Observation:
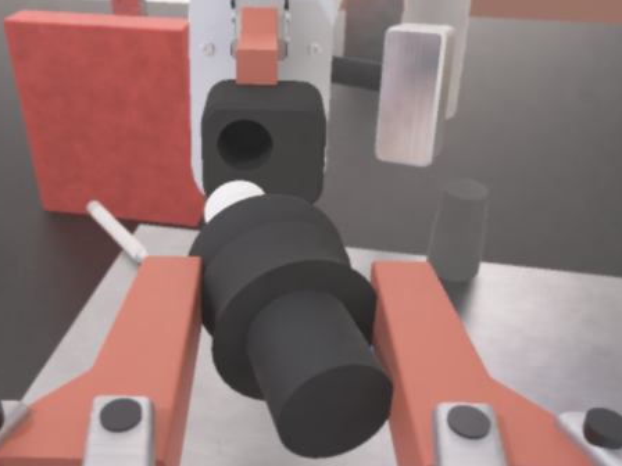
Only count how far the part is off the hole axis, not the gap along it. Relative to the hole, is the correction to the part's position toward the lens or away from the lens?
Away from the lens
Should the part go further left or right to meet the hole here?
right
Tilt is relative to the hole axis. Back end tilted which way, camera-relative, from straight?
Toward the camera.
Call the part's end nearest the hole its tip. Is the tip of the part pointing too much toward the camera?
No
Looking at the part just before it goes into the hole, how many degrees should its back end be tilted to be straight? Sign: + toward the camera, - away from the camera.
-2°
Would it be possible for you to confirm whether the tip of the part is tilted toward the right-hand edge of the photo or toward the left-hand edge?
It is tilted toward the left-hand edge.
